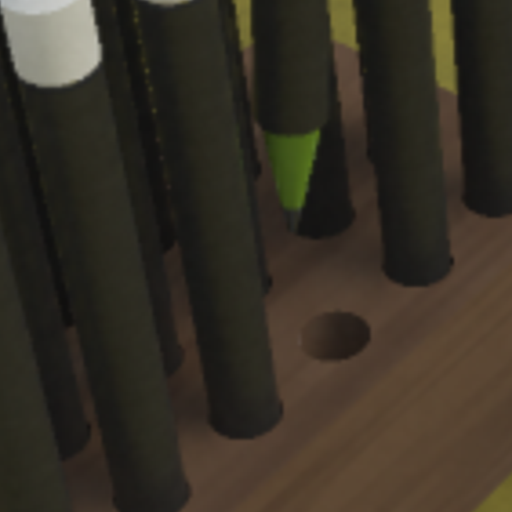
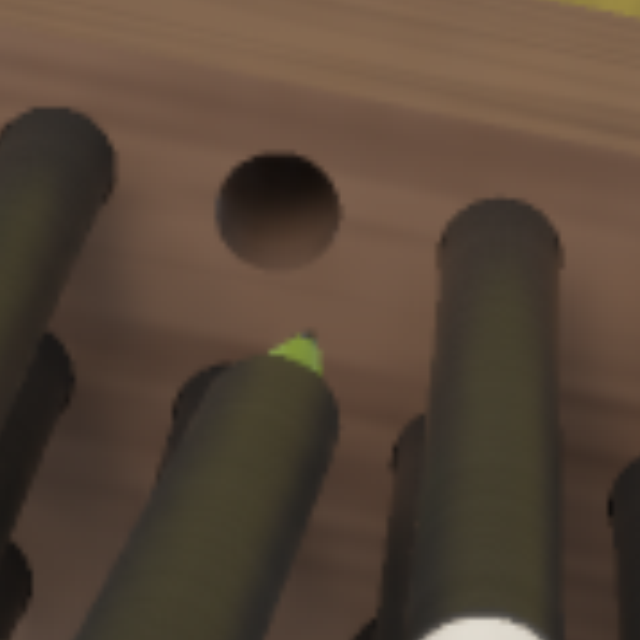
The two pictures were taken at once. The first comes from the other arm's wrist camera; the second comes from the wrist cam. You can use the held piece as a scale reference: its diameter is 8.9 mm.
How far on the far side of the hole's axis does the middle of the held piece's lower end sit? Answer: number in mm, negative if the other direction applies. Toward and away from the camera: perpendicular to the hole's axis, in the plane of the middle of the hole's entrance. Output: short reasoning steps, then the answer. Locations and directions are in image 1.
Image 1: leading end at (292, 230), hole at (334, 336)
Image 2: leading end at (309, 336), hole at (277, 212)
Let g be the gap along the axis, d the offset away from image 1's camera, and s the offset to the right in image 1
s ≈ -3.5 mm
In image 1 it looks 13.5 mm out along the axis: 0.73 g + 0.68 d + 0.01 s = 13.5
In image 2 it looks 4.2 mm across the axis (right is positive): -0.66 d - 0.75 s = 4.2
Solving: g = 20.8 mm, d = -2.4 mm
So: -2.4

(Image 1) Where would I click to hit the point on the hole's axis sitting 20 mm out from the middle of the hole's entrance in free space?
(318, 218)

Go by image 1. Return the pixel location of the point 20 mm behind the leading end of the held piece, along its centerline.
(290, 98)

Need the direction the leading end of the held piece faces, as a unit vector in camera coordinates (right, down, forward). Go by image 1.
[-0.02, 0.72, 0.69]

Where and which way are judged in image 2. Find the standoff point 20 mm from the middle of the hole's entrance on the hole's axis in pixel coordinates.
(251, 311)

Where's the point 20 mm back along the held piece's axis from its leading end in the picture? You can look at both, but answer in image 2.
(264, 435)

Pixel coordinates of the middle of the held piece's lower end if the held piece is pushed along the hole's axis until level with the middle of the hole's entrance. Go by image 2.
(330, 231)

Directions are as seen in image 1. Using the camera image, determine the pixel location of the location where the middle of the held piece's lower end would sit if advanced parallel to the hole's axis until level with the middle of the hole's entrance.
(309, 352)
